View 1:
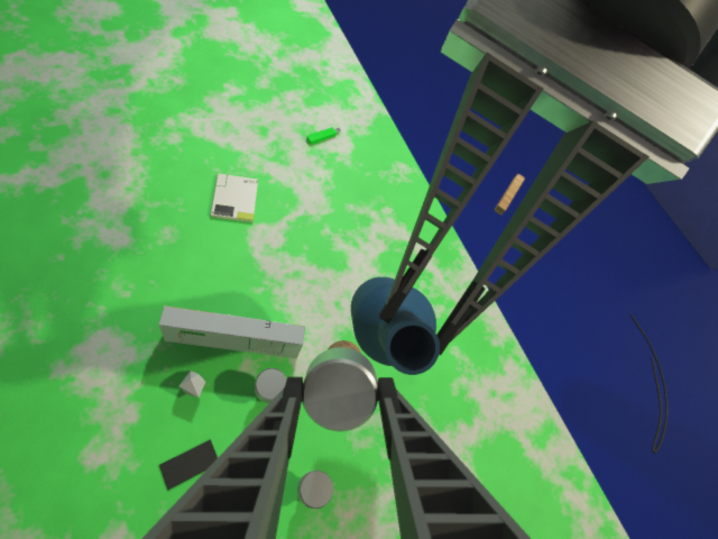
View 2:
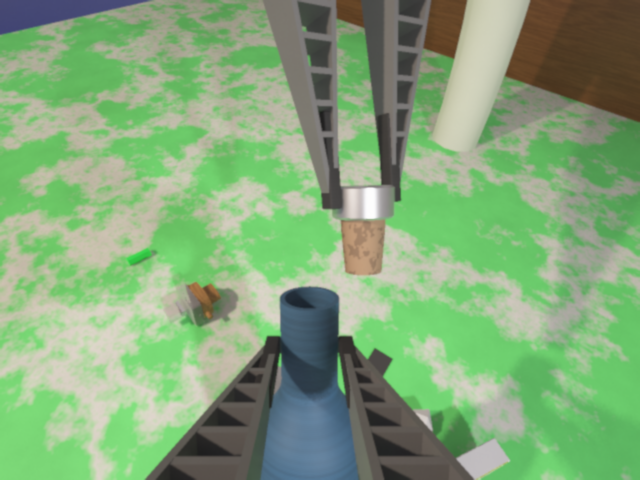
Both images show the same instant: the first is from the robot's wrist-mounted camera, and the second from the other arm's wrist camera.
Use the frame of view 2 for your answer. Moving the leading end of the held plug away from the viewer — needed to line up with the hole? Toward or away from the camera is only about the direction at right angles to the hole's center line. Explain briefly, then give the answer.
View 2: tip at (363, 271), hole at (309, 297)
View 1: tip at (343, 358), hole at (412, 347)
Let g be the gap along the axis, d the offset away from view 2's camera, and s the offset to the right in view 2
s ≈ 21.6 mm
In view 2 it looks 11.3 mm out along the axis: 0.91 g + 0.4 d - 0.03 s = 11.3
In view 1 it looks -25.3 mm across the axis (right is positive): -0.96 d - 0.28 s = -25.3
Solving: g = 4.3 mm, d = 20.1 mm
Answer: no
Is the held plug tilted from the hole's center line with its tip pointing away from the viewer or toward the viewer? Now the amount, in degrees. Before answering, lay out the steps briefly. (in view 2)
If it were straight, the held plug would be seen about 70° from end-on
It's seen about 77° from end-on
Its rear end leans 77 - 70 = 7° away from the viewer, so its tip points toward the viewer
Answer: toward, 7°
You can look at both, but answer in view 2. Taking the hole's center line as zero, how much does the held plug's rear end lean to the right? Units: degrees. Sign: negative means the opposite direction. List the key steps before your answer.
Tip at (363, 271)
30 mm back along its center line: (362, 201)
If it were straight, that would be at (365, 202)
The difference has a component of 2.6 px to the left
At about 2.43 px/mm, that's 2.6 / 2.43 = 1.1 mm
Its rear end leans asin(1.1 / 30) = 2° that way, so its tip points to the right
Answer: -2
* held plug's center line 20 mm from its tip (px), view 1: (341, 377)
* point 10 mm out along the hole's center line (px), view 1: (416, 353)
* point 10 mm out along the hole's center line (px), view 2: (309, 273)
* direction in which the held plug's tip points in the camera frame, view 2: [0.03, 0.99, 0.15]
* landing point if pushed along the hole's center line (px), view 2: (362, 280)
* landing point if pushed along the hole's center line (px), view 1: (343, 356)
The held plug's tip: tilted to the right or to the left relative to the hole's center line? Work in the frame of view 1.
right
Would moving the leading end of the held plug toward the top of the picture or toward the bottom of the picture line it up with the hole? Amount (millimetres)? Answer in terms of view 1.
up, 3.4 mm
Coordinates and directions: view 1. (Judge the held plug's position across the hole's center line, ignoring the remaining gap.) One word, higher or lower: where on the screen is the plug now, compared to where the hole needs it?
lower
